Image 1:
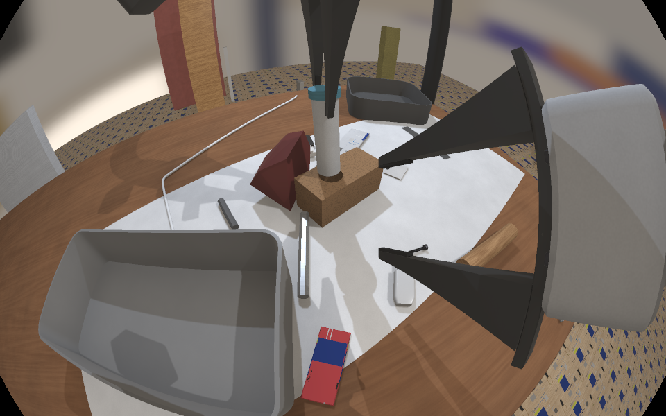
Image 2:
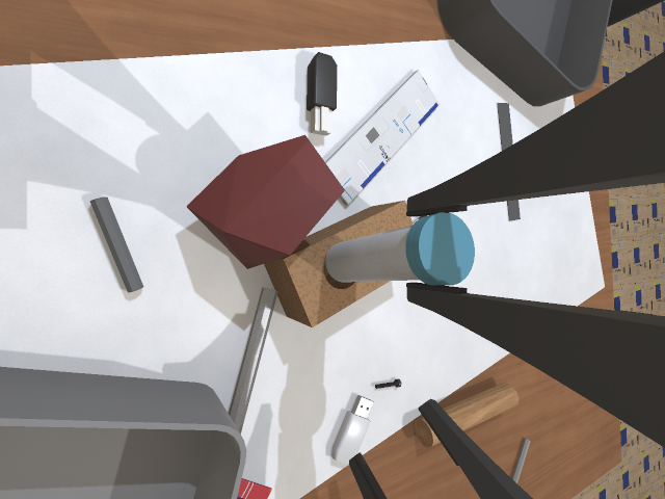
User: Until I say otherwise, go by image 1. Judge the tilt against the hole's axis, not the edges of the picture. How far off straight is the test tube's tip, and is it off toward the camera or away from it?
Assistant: 4°, toward the camera
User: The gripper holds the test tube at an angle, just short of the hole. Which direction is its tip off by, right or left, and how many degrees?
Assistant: Right, 4 degrees
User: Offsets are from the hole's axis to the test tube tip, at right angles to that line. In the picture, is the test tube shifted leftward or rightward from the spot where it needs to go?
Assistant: It's shifted leftward.
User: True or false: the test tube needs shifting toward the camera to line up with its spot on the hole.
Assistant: True
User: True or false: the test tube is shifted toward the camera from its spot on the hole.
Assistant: False
